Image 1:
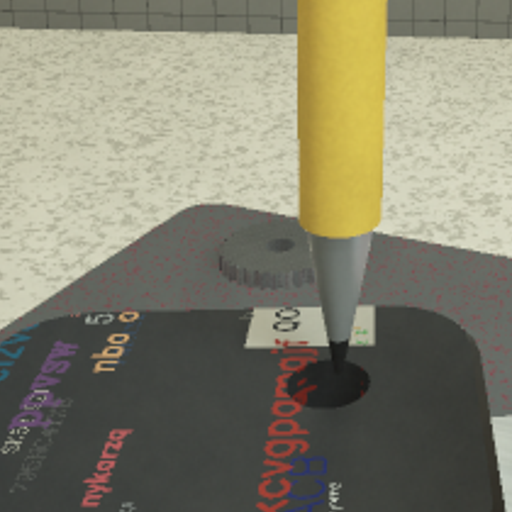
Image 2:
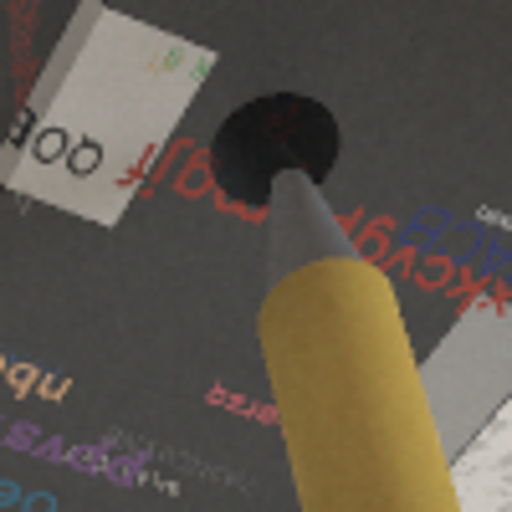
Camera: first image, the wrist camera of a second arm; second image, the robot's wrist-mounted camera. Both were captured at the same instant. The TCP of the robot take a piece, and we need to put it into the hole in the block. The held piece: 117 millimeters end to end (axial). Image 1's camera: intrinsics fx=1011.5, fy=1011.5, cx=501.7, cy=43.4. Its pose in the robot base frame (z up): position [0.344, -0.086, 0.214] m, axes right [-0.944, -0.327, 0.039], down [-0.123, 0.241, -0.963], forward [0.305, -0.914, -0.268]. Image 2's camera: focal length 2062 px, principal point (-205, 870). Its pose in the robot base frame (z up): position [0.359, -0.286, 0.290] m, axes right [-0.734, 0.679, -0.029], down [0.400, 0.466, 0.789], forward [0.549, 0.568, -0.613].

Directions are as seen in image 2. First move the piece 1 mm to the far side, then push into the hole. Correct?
Not yet. Tilt the piece's back end 2 degrees left, pivoting on its leading end. Then make that move, and push it straight in.
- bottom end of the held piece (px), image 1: (338, 372)
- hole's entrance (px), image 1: (328, 383)
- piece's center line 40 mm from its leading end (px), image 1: (341, 86)
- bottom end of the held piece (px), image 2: (278, 144)
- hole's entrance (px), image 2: (274, 151)
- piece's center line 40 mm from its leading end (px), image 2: (368, 467)
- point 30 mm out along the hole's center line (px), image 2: (319, 381)
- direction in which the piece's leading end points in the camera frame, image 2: [-0.02, -0.79, 0.61]
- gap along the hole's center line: 1 mm
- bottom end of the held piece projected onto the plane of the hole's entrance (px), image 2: (276, 136)
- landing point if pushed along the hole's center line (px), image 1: (338, 380)

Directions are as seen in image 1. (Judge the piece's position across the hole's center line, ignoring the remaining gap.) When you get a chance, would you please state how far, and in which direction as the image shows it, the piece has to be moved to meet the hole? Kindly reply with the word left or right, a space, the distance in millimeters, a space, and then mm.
left 1 mm

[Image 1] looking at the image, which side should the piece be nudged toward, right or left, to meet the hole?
left
